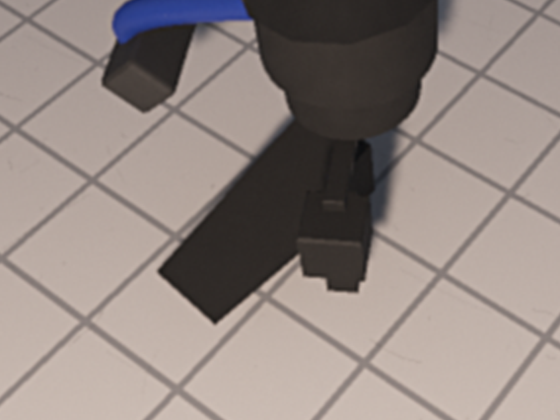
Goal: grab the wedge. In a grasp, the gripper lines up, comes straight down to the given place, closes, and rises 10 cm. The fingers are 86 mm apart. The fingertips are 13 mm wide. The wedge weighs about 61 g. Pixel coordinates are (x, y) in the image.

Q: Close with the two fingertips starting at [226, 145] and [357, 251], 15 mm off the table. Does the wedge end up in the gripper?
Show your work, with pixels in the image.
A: Way in: clear.
The fingers overlap it by 10 mm from their tips.
Width at the pads: 37 mm
Once gripped, the pads press on it head-on.
Weight: about 61 g
Center of mass: [288, 198], 0 mm horizontally from the middle of where it's gripped
The pads can hold that.
Answer: Yes
